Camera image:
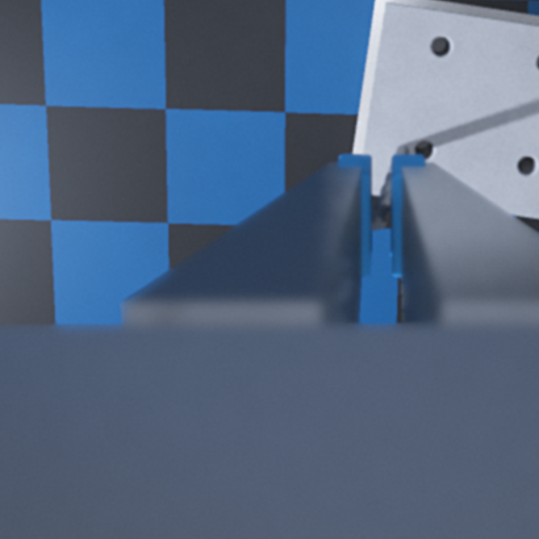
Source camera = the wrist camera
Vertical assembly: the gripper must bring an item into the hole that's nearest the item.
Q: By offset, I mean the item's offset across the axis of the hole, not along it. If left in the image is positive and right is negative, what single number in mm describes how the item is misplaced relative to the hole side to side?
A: +5.8 mm

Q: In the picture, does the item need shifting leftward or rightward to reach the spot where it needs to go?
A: It needs shifting rightward.

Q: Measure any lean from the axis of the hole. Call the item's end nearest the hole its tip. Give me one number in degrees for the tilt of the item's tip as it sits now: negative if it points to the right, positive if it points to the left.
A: -7°

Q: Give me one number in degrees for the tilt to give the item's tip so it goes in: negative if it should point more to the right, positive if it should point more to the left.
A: +7°

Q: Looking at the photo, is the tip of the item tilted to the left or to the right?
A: To the right.
